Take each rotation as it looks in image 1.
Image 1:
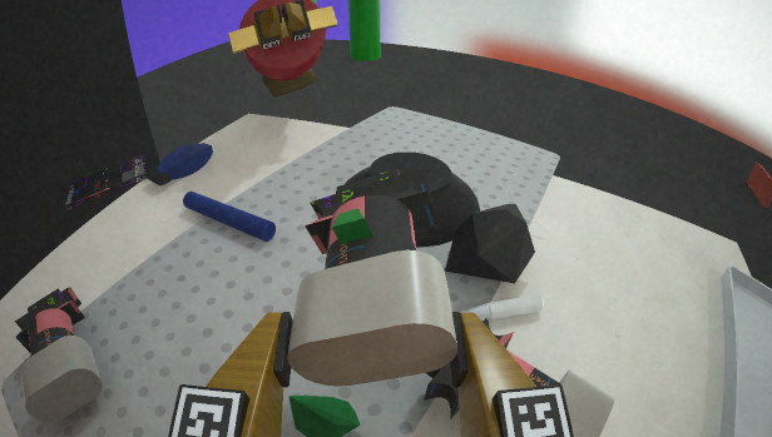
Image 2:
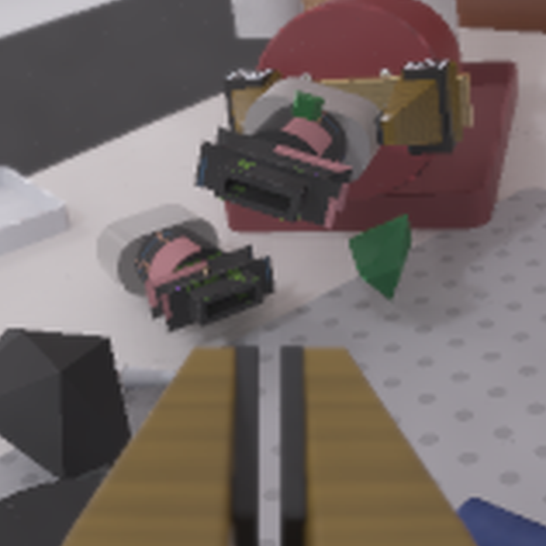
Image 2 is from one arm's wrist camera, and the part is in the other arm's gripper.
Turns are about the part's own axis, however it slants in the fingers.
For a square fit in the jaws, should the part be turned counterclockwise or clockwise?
clockwise
